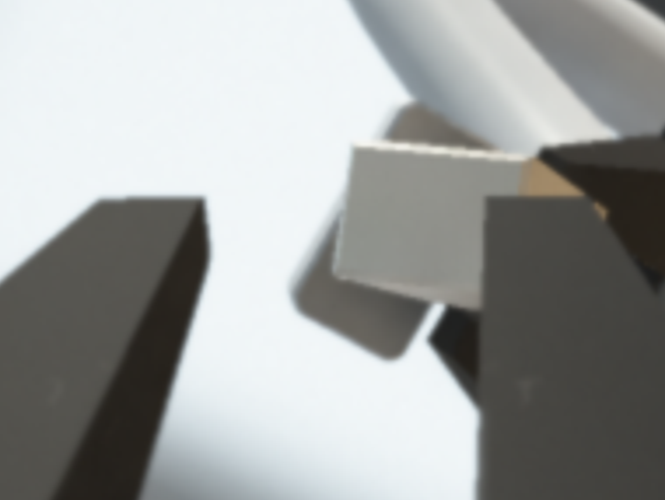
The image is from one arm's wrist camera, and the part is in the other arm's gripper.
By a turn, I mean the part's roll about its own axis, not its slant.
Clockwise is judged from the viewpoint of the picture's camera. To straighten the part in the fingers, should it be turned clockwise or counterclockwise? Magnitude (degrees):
clockwise, 24°
